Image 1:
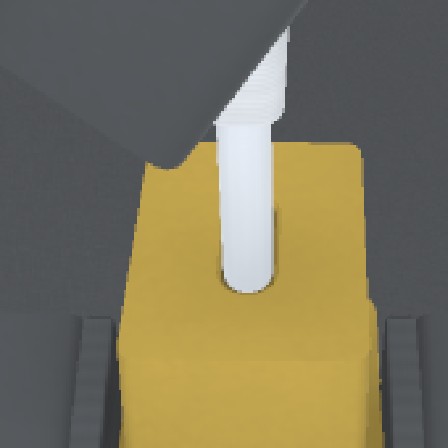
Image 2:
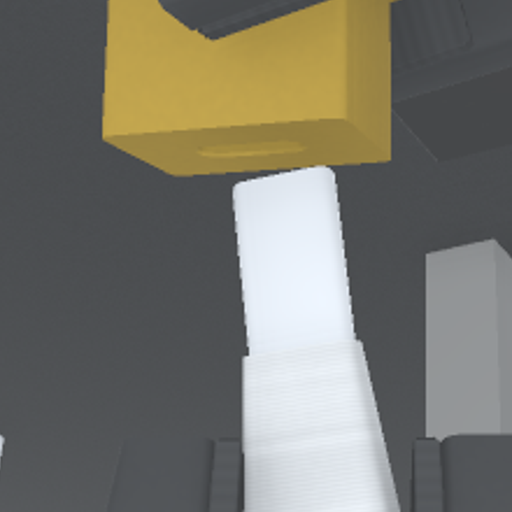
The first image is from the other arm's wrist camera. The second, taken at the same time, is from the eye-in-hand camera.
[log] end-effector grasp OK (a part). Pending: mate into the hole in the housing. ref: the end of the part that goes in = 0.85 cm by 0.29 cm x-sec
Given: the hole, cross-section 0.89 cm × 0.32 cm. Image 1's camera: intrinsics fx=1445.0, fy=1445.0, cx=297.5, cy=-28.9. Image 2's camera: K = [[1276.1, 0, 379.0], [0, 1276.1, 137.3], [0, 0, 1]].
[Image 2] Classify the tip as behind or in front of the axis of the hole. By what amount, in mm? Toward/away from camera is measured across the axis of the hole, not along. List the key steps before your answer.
Image 2: tip at [282, 178], hole at [251, 149]
Image 1: tip at [248, 239], hole at [249, 241]
Let g be the gap along the axis, d the offset away from image 2's camera, and s the offset to the right in image 2
s ≈ 2.5 mm
In image 2 it looks 2.2 mm out along the axis: 0.97 g + 0.24 d = 2.2
In image 1 it looks 0.0 mm across the axis (right is positive): -0.92 d - 0.4 s = 0.0
Solving: g = 2.5 mm, d = -1.1 mm
Answer: In front, 1.1 mm
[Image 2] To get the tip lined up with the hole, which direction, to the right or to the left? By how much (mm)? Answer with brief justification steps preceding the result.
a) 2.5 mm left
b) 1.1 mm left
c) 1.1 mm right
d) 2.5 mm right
Tip at [282, 178], hole at [251, 149]
Gap along the axis ≈ 2.6 mm
Pushed straight in, it lands at [283, 146]
Its miss has a component of 31.5 px to the right
Scale that way ≈ 12.41 px/mm
Offset = 31.5 / 12.41 = 2.5 mm
Answer: a
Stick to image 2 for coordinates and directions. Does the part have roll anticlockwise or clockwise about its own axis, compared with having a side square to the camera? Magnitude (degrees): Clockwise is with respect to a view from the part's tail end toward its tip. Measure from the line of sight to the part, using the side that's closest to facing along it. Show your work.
Across its tip, its midline runs from [236, 187] to [329, 168]
Square to the camera, that would run from [232, 183] to [332, 172]
So it's rolled about 19° anticlockwise
Answer: Anticlockwise, 19°
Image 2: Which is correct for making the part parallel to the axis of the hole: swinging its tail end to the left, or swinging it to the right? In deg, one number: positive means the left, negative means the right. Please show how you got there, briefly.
Tip at [282, 178]
20 mm back along its center line: [311, 431]
If it were straight, that would be at [279, 434]
The difference has a component of 31.9 px to the right
At about 13.2 px/mm, that's 31.9 / 13.2 = 2.4 mm
Its tail end leans asin(2.4 / 20) = 7° that way, so its tip points to the left
Answer: 7
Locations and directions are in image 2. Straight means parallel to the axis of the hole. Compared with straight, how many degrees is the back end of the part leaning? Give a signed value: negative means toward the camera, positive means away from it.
-2°
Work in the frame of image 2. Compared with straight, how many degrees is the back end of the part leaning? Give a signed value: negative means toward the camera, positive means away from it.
-2°
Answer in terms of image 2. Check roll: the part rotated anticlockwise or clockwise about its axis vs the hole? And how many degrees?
Anticlockwise, 1°
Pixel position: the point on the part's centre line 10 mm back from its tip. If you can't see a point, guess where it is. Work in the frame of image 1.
[245, 118]
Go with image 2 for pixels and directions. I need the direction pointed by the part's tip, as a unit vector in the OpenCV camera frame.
[-0.13, -0.95, 0.28]
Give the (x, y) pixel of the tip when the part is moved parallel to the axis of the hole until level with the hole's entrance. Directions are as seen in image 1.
[249, 271]
